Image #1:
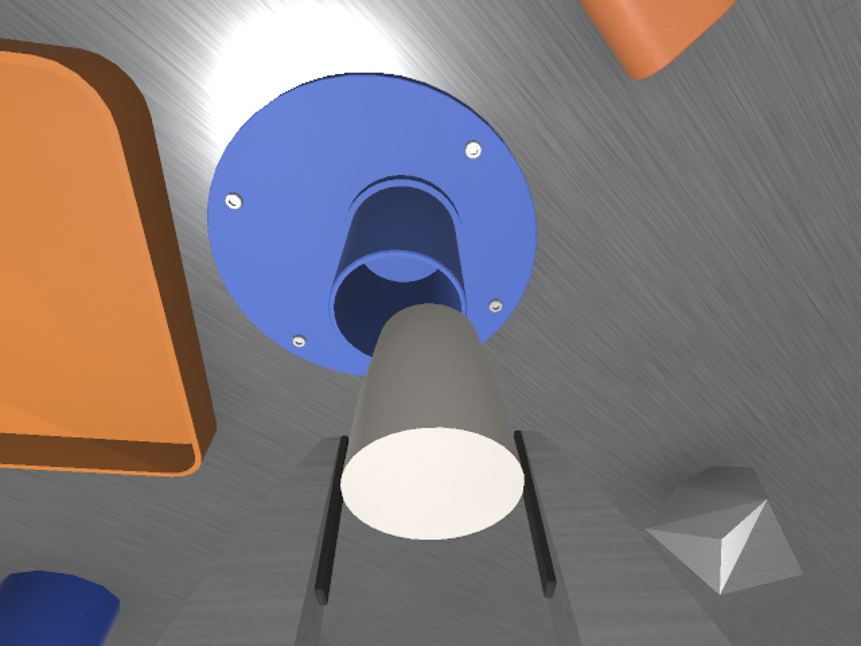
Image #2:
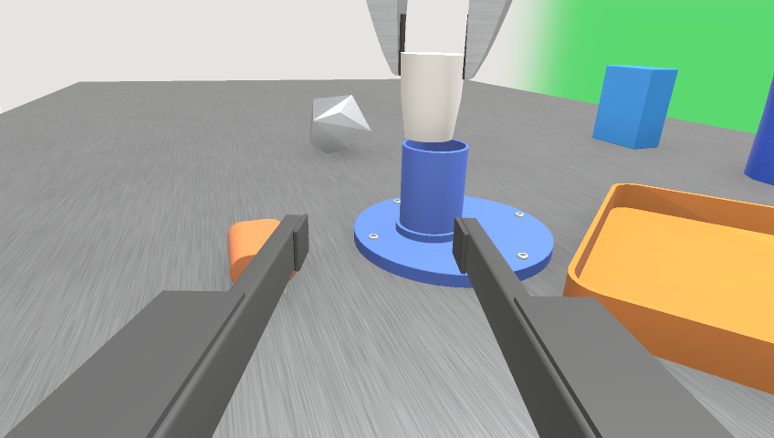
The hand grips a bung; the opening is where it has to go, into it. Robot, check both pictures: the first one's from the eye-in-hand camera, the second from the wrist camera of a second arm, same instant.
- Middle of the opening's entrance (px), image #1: [398, 313]
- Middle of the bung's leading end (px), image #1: [428, 345]
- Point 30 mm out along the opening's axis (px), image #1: [392, 401]
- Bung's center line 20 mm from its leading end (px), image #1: [430, 401]
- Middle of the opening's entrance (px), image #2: [435, 144]
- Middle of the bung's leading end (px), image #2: [428, 137]
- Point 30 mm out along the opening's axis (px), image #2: [439, 83]
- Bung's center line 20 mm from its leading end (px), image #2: [430, 98]
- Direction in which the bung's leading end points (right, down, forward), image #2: [-0.02, 0.92, 0.38]
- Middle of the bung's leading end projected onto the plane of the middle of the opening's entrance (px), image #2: [428, 139]
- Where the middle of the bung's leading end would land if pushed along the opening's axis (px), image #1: [428, 342]
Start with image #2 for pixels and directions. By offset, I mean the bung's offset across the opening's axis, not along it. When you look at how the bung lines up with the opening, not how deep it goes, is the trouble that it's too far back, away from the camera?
Yes
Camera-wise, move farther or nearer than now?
Nearer
